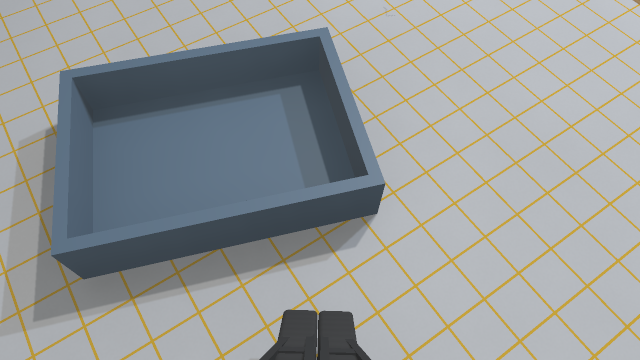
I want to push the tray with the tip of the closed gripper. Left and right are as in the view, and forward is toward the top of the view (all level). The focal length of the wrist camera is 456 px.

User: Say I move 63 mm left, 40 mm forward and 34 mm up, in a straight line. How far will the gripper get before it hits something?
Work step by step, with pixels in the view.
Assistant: Path of the gripper's tip: (317, 327) to (67, 131)
Height above the table: 9 mm to 43 mm
Nothing is in the way.
Answer: All the way
